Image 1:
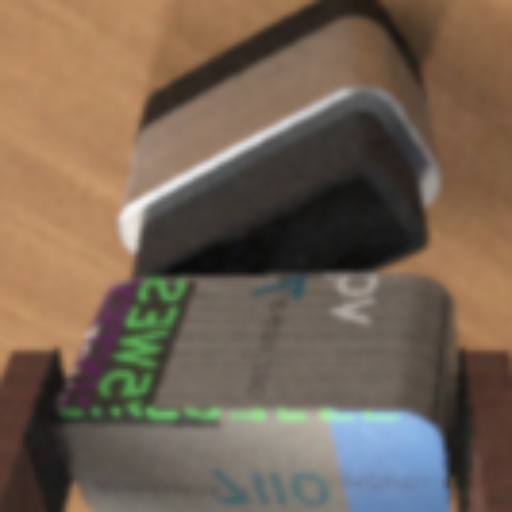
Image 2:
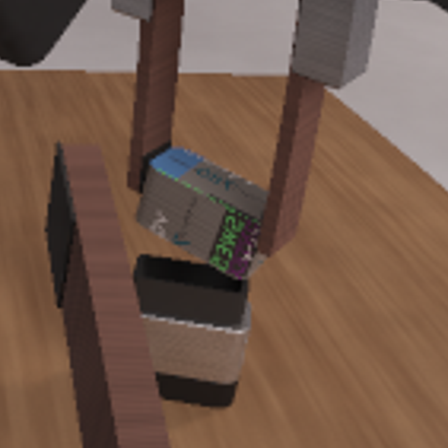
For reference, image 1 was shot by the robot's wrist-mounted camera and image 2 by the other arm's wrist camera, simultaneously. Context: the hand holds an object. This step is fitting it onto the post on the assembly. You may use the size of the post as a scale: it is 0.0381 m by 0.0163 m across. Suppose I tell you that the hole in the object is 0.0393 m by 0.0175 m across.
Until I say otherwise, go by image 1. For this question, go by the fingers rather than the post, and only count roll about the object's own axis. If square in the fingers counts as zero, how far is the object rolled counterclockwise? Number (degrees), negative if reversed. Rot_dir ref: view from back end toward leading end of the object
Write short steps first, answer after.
Across its leading end, its midline runs from [119, 342] to [458, 340]
Square in the fingers, that would run from [114, 326] to [458, 356]
So it's rolled about 7° counterclockwise
Answer: 7
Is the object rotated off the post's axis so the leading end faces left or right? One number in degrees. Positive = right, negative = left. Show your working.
Leading end at [281, 341]
20 mm back along its center line: [248, 469]
If it were straight, that would be at [282, 470]
The difference has a component of 33.4 px left
At about 9.26 px/mm, that's 33.4 / 9.26 = 3.6 mm
Its back end leans asin(3.6 / 20) = 10° that way, so its leading end points right
Answer: 10
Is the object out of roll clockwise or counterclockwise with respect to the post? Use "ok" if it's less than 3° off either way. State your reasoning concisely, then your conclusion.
Across its leading end, its midline runs from [119, 342] to [458, 340]
Matched to the post, that would run from [147, 387] to [439, 288]
So it's rolled about 22° clockwise
Answer: Clockwise
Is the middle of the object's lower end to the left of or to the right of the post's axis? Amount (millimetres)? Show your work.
Leading end at [281, 341], post at [276, 264]
Gap along the axis ≈ 12.1 mm
Pushed straight on, it lands at [281, 277]
Its miss has a component of 5.4 px right
Scale that way ≈ 7.73 px/mm
Offset = 5.4 / 7.73 = 0.7 mm
Answer: Right, 0.7 mm
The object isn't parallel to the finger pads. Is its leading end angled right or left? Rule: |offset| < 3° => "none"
Right
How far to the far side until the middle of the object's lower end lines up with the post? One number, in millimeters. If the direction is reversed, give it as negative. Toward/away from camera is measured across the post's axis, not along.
-2.1
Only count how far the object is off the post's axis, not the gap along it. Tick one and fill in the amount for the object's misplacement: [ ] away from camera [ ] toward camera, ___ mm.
Away from camera, 2.1 mm
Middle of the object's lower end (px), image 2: [199, 238]
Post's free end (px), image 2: [192, 273]
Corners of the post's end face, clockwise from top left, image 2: [138, 252], [250, 270], [248, 295], [131, 276]
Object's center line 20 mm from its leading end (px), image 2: [218, 186]
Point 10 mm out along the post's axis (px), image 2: [196, 246]
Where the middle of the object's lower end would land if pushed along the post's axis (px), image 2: [194, 270]
